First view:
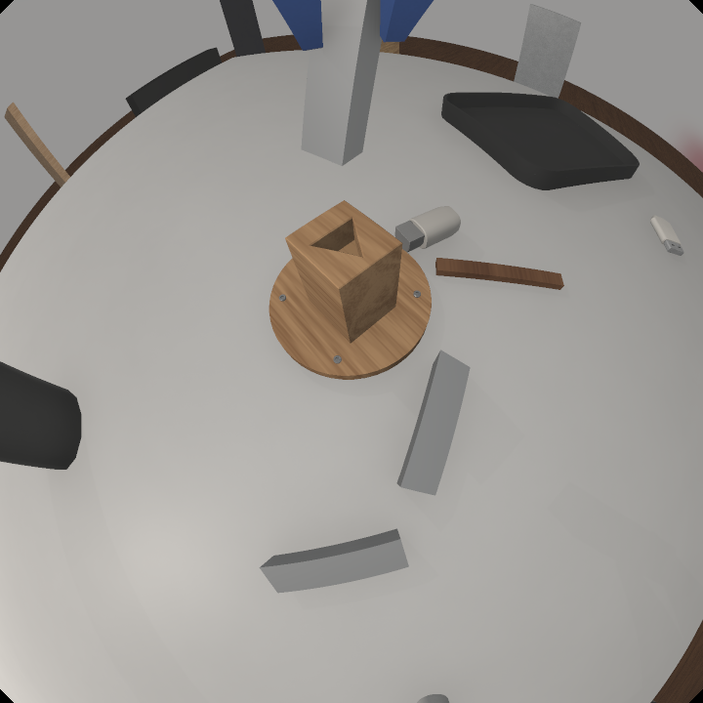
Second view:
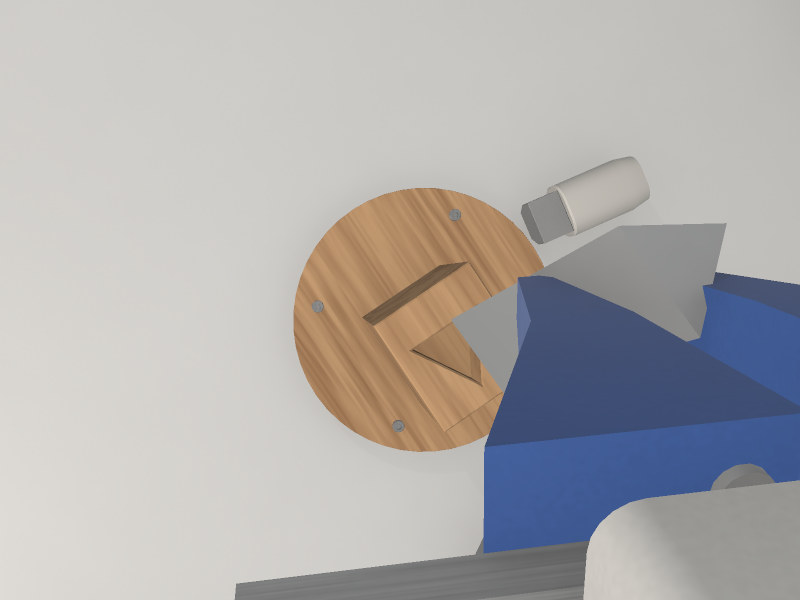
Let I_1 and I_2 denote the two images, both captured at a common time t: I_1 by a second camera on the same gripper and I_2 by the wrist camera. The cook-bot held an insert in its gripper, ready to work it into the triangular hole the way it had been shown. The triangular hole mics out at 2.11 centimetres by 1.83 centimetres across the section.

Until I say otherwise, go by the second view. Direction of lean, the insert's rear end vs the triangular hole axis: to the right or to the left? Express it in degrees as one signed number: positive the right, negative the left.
13
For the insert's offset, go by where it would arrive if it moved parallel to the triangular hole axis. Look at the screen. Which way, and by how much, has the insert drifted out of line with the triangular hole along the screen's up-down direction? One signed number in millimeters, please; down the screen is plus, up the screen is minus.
-4.2 mm
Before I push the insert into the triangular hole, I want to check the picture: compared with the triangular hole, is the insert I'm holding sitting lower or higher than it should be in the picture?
higher
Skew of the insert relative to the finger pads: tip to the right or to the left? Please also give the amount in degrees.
Left, 15°
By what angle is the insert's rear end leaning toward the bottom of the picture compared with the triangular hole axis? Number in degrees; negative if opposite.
-15
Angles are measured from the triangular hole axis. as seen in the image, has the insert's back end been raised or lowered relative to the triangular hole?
it's been raised.
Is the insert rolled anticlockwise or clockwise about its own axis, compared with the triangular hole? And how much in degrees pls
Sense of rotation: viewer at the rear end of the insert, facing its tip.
Clockwise, 29°
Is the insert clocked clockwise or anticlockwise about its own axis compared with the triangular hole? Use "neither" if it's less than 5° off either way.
Clockwise
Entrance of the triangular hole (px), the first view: [341, 238]
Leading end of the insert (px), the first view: [335, 155]
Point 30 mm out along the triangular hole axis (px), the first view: [332, 177]
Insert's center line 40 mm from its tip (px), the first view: [352, 31]
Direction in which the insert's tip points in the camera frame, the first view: [-0.13, 0.60, 0.79]
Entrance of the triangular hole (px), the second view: [457, 347]
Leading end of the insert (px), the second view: [495, 342]
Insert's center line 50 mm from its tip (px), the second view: [632, 283]
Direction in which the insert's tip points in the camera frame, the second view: [-0.33, 0.25, 0.91]
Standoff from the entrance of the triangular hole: 35.6 mm
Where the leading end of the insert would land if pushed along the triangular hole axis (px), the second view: [464, 331]
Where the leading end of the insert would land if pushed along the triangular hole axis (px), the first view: [345, 230]
